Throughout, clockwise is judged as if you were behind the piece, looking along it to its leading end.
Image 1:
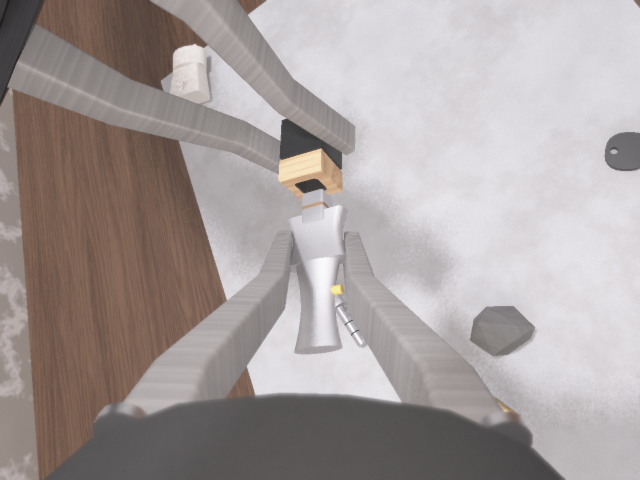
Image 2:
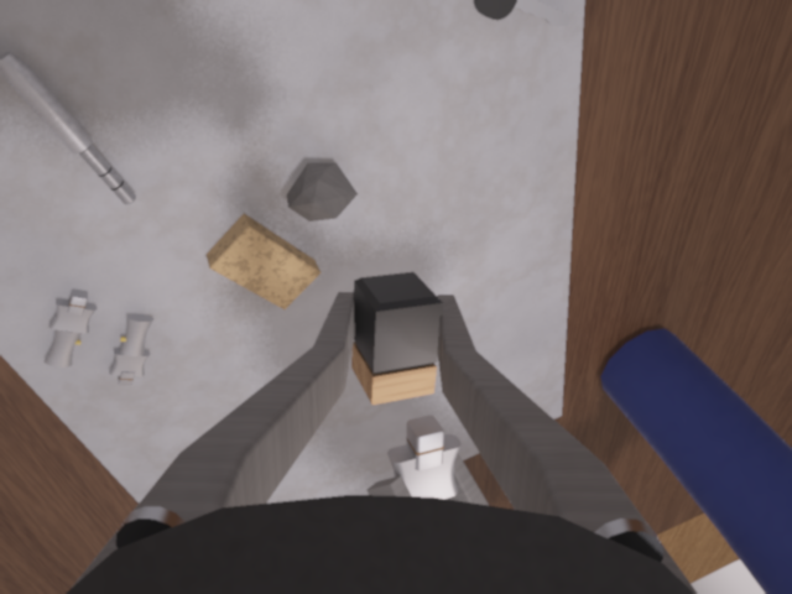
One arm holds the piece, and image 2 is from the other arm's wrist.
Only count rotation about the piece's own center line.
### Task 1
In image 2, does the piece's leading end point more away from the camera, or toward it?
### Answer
Toward
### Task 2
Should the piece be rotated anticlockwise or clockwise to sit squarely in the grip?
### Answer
Clockwise
